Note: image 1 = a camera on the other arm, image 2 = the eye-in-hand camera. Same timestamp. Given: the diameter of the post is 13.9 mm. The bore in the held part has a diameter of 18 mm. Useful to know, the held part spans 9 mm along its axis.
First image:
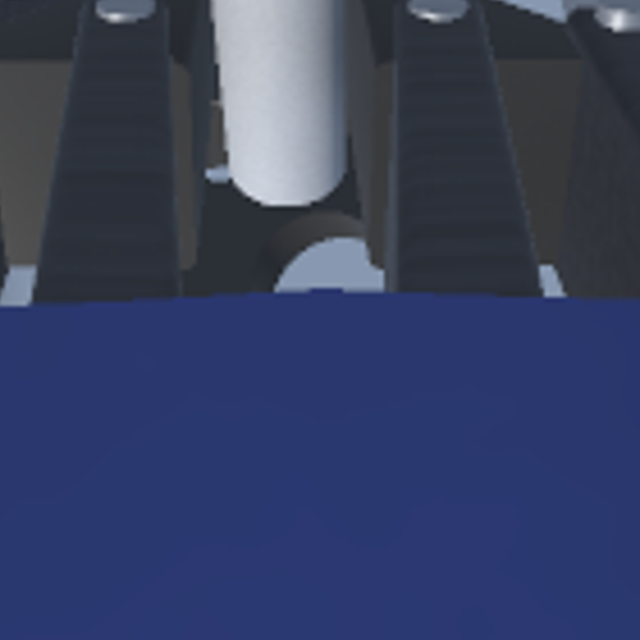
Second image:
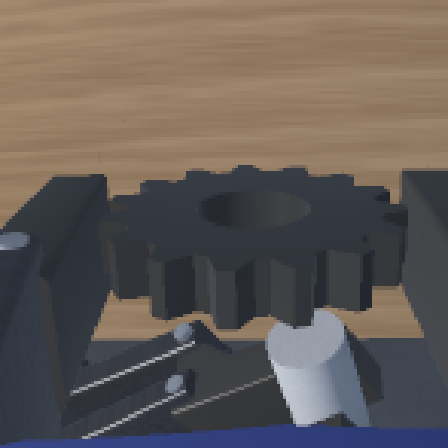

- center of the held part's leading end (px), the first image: [317, 276]
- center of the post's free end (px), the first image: [287, 161]
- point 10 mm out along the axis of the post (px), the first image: [290, 215]
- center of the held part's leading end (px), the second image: [254, 258]
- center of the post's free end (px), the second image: [305, 337]
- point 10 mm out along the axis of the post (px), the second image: [292, 296]
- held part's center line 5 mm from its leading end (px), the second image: [253, 229]
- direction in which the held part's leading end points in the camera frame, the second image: [0.02, 0.94, 0.35]
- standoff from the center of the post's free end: 17 mm
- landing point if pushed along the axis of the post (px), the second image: [278, 329]
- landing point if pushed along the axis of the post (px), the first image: [314, 191]
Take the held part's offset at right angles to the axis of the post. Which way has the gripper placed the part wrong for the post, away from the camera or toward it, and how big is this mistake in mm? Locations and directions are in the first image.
Toward the camera, 5 mm.
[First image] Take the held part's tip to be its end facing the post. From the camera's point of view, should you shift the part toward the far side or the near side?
The far side
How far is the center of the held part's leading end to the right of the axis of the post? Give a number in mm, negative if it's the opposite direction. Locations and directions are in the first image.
3
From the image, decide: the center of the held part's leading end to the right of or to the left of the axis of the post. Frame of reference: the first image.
right
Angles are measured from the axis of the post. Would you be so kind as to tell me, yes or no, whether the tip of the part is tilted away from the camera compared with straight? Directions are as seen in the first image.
No
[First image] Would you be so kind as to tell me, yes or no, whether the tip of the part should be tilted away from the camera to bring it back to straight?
Yes
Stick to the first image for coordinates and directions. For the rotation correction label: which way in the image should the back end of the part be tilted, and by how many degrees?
Left, 17°
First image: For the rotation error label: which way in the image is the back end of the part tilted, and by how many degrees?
Right, 17°
